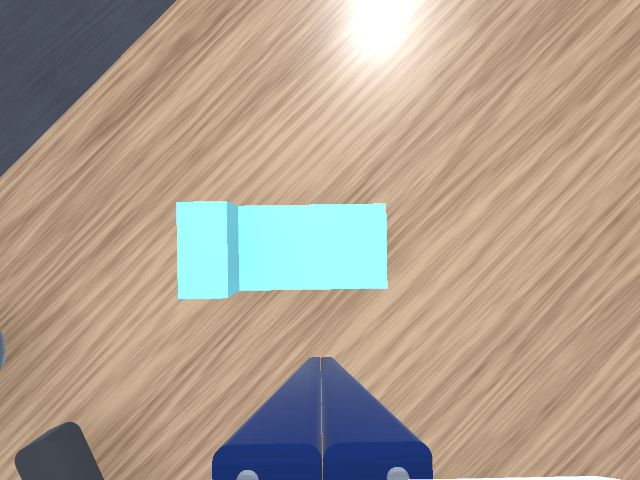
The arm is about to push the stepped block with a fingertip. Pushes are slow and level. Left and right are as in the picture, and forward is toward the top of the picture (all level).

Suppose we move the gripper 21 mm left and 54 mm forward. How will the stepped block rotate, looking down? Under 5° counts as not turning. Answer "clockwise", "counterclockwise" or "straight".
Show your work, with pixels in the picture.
The push goes from (320, 361) to (282, 262).
In the picture, it goes mostly up.
The center of mass is at (276, 247).
The push's line passes through the center of mass.
Pushing up, through the center of mass, slides it with almost no turn.
Answer: straight
